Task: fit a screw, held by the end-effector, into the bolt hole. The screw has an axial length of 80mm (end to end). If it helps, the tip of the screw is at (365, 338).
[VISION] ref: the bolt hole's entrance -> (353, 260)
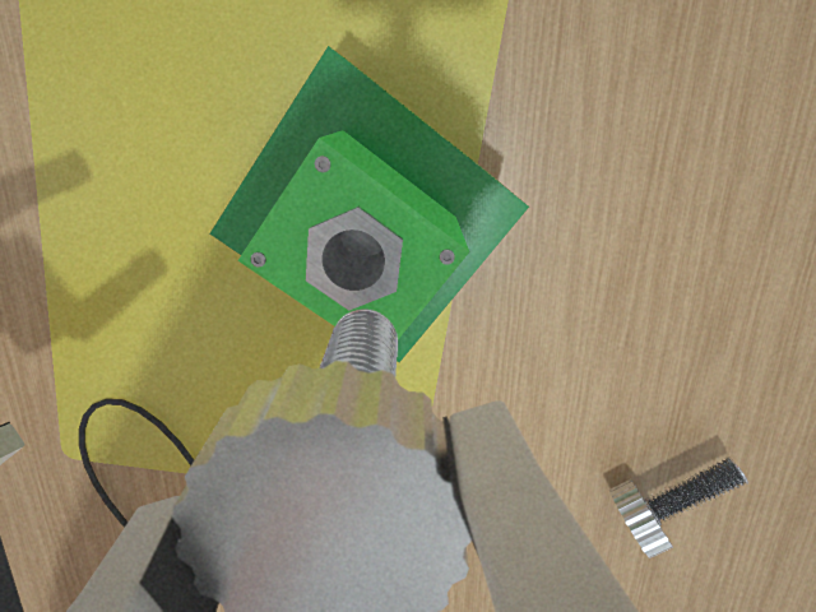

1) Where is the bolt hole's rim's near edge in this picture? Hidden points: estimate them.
(361, 231)
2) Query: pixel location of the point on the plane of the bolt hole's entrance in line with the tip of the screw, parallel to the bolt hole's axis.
(370, 313)
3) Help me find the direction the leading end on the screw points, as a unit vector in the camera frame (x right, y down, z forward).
[0.01, -0.35, 0.94]
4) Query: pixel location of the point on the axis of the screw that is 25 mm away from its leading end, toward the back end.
(356, 378)
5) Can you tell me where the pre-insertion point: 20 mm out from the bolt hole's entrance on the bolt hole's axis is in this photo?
(346, 279)
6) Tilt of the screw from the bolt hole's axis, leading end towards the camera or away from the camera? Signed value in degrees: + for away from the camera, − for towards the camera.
0
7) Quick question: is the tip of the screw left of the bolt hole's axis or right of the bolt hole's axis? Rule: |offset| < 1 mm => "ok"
right
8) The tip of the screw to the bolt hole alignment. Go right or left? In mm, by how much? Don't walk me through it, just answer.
10 mm left
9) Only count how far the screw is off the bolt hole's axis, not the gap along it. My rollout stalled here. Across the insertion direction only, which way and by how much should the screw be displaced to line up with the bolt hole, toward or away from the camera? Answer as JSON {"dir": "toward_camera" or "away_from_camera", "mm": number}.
{"dir": "toward_camera", "mm": 16}
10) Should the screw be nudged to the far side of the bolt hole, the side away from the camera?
No
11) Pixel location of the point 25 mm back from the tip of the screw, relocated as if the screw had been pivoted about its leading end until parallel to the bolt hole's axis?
(357, 378)
